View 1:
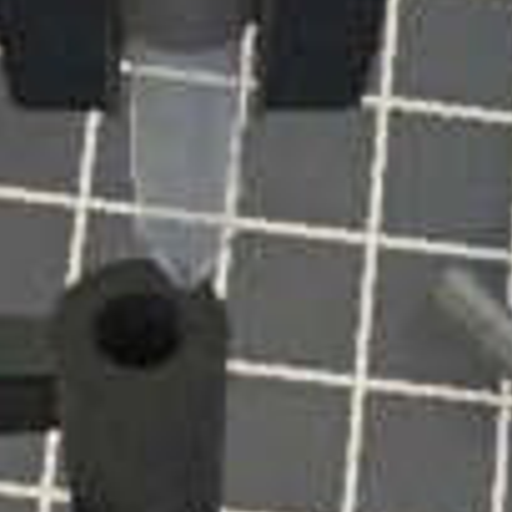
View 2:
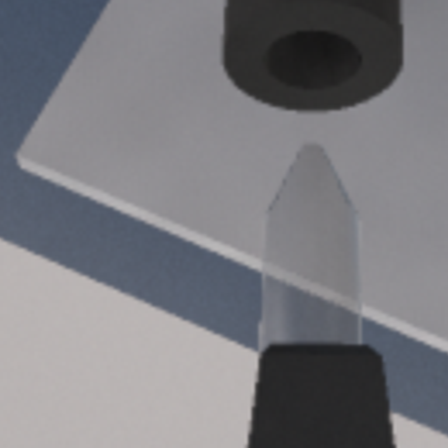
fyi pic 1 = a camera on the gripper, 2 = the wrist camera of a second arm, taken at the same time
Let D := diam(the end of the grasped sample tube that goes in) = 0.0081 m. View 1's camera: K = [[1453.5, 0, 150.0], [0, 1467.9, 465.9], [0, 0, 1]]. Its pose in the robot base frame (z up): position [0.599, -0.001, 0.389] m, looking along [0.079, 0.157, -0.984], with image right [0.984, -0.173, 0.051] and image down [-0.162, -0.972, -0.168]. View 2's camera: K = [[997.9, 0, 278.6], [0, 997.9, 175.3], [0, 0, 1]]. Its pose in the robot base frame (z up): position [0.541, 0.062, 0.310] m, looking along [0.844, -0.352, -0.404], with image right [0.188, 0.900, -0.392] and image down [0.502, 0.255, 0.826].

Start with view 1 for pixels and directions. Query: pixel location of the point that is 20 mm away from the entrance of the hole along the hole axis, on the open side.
(133, 170)
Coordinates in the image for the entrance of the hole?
(139, 329)
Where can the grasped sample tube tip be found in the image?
(185, 280)
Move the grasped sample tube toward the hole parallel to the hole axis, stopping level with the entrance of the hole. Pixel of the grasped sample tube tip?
(185, 328)
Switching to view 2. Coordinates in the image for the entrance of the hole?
(312, 60)
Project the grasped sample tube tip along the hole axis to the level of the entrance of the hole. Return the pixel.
(312, 87)
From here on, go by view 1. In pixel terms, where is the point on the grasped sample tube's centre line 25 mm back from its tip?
(186, 52)
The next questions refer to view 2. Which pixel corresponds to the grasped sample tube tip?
(312, 148)
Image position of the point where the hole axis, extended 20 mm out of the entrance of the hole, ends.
(311, 266)
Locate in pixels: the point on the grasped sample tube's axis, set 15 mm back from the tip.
(311, 306)
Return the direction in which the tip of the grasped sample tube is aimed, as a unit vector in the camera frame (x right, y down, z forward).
[0.02, -0.86, 0.51]
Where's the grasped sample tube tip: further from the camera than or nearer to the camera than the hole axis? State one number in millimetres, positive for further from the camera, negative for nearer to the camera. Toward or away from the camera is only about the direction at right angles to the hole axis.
4.1
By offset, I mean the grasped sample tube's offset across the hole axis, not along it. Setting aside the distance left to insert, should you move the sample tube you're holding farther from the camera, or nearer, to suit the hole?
Nearer
